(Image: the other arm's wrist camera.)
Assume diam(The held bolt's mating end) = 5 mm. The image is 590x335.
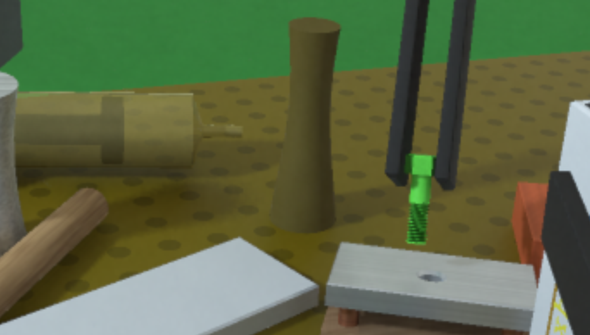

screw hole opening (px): (431, 275)
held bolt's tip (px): (416, 242)
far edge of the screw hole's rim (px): (432, 271)
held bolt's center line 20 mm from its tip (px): (422, 160)
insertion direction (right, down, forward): [-0.08, 0.96, 0.28]
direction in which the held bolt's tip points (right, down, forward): [-0.07, 1.00, 0.06]
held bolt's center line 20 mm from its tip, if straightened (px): (425, 163)
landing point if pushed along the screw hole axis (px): (413, 270)

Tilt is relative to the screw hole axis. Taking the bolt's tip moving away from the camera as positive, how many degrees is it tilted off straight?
-12°

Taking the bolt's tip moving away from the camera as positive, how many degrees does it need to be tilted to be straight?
12°
